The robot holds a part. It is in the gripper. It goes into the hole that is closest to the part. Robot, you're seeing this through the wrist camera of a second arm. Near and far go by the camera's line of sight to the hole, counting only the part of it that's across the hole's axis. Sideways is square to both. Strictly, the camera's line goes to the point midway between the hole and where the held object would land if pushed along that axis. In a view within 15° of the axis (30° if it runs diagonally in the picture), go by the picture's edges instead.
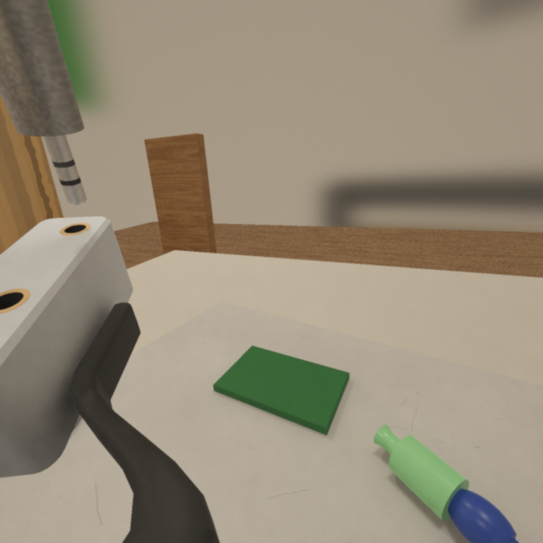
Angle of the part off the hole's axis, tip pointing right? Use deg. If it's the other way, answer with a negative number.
-1
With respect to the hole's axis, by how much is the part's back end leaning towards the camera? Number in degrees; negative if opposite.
5
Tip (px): [78, 202]
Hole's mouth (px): [75, 229]
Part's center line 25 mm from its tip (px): [24, 51]
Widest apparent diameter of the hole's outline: 23 px
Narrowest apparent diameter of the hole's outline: 8 px
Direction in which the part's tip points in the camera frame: [-0.07, 0.78, 0.62]
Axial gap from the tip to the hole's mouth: 5.9 mm
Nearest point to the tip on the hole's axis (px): [64, 203]
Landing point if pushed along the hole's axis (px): [88, 227]
